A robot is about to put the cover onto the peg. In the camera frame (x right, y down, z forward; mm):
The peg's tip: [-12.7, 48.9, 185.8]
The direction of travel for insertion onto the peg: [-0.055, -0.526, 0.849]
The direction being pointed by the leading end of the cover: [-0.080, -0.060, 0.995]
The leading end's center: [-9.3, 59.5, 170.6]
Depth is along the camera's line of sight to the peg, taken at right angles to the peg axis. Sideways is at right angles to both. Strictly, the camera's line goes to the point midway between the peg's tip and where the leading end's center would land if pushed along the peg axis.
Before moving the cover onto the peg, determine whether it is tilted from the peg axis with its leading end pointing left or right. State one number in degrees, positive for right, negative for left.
-1.0
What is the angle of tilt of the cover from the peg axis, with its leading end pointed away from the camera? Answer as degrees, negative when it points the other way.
28.3
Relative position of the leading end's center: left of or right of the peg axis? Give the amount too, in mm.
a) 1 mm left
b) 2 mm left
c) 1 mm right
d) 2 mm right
d
